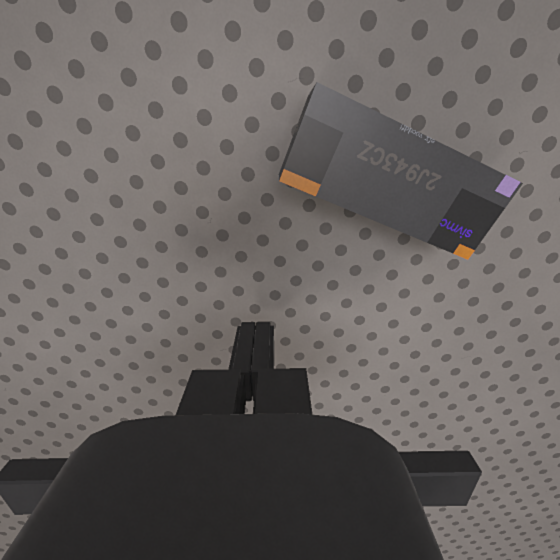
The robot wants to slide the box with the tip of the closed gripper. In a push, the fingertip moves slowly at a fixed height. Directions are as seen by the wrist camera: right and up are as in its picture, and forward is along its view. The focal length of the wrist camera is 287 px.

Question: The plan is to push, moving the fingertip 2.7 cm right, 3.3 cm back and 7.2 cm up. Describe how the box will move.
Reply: It slides, and turns clockwise by about 35° (seen from above).
